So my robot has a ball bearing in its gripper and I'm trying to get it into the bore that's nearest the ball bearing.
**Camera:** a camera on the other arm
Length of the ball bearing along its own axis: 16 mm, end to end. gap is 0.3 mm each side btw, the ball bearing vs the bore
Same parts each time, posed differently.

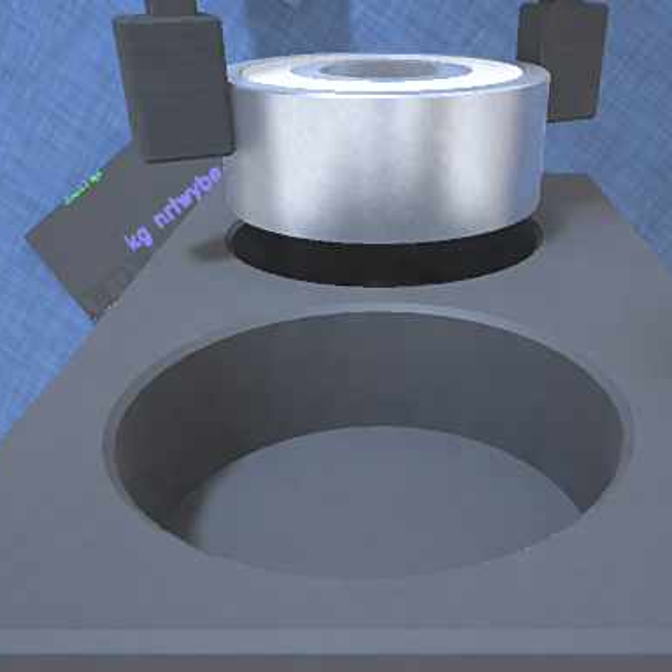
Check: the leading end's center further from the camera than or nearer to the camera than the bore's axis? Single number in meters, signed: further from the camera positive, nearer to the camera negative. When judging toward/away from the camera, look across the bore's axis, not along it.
0.0000
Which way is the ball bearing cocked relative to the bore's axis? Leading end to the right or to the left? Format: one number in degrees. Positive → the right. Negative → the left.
0
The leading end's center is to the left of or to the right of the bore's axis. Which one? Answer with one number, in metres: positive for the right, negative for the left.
0.0000
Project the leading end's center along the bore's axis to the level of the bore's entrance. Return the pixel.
(384, 229)

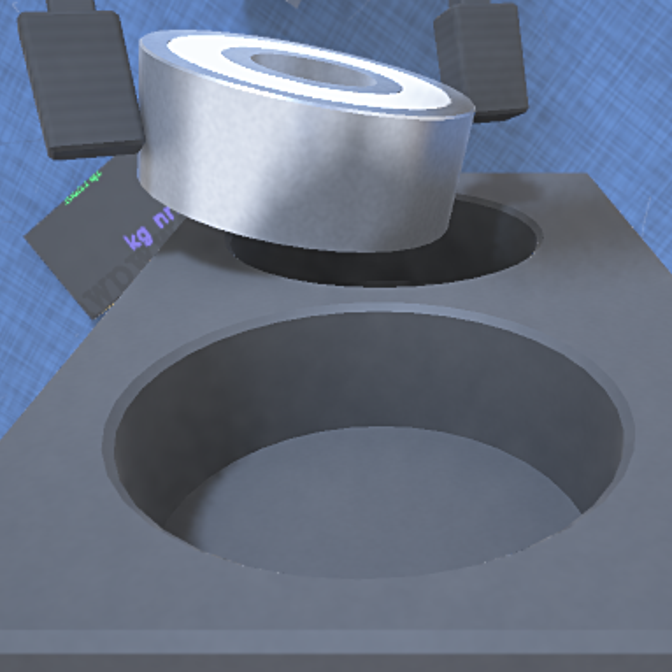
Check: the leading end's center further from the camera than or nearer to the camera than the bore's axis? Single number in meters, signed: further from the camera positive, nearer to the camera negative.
0.0013
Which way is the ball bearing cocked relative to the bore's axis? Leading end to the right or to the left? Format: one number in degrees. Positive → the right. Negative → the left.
-11
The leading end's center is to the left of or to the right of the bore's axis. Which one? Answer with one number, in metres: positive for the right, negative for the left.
-0.0120
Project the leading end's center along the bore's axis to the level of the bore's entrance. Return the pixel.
(301, 228)

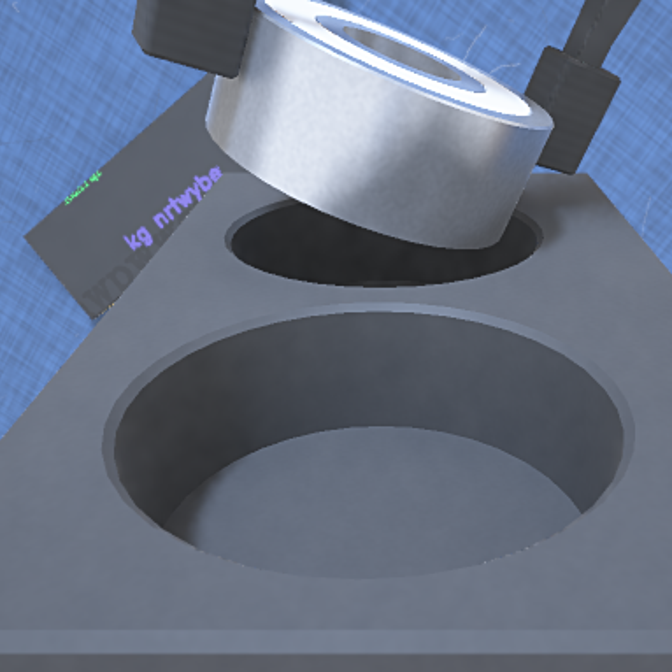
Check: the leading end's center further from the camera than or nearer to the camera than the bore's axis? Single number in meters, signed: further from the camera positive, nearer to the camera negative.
0.0007
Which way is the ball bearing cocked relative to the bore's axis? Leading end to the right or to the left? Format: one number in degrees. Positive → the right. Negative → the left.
-21
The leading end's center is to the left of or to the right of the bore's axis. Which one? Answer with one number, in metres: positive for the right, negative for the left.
-0.0032
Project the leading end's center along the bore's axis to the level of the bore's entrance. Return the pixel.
(362, 228)
